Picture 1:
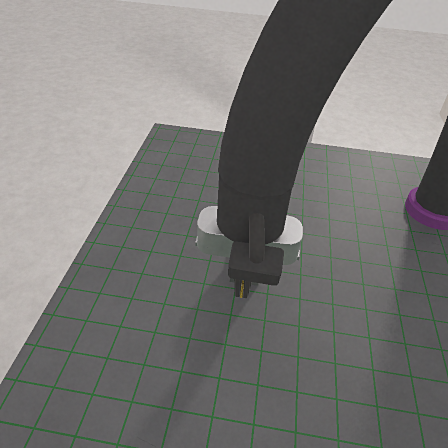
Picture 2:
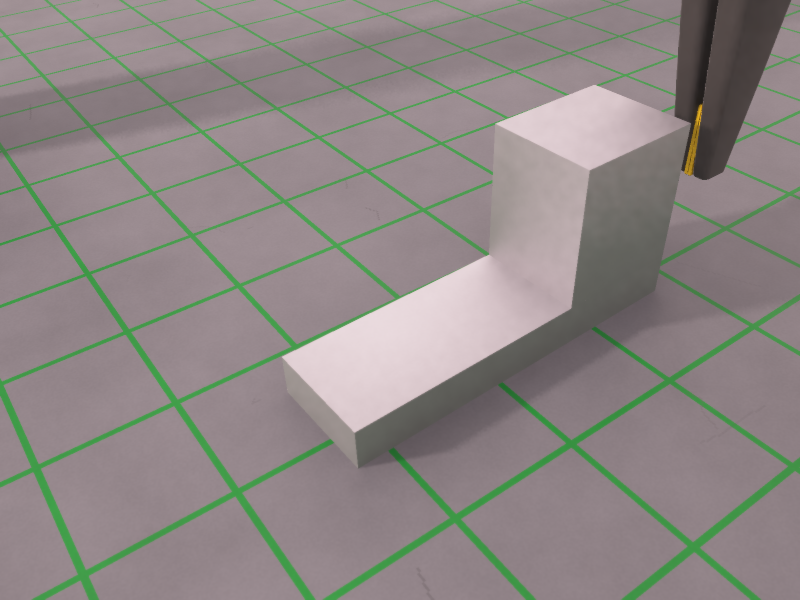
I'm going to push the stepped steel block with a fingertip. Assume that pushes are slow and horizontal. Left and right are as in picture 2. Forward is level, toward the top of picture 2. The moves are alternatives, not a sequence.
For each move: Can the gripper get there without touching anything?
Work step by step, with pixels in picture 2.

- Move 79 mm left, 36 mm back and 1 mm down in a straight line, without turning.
Path of the gripper's tip: [696, 170] to [486, 233]
Height above the table: 26 mm to 25 mm
After 28 mm, a finger hits the stepped steel block at [646, 105].
Answer: No.

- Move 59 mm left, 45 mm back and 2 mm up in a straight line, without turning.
Path of the gripper's tip: [696, 170] to [553, 240]
Height above the table: 26 mm to 28 mm
After 28 mm, a finger hits the stepped steel block at [662, 112].
Answer: No.

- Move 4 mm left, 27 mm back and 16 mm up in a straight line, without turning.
Path of the gripper's tip: [696, 170] to [719, 168]
Height above the table: 26 mm to 41 mm
Nothing is in the way.
Answer: Yes.

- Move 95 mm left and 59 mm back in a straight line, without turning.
Path of the gripper's tip: [696, 170] to [440, 274]
Height above the table: 26 mm to 26 mm
After 28 mm, a finger hits the stepped steel block at [655, 109].
Answer: No.
